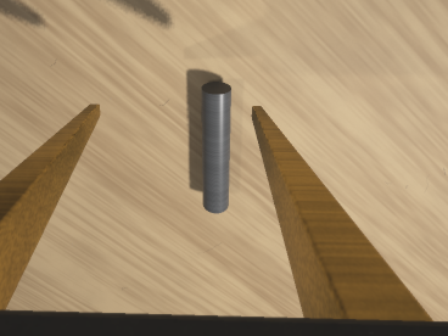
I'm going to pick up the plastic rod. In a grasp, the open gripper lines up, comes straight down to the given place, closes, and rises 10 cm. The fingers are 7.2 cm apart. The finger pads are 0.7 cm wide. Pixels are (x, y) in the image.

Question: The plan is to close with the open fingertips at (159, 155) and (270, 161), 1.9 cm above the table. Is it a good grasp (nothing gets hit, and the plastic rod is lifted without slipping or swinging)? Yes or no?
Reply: No
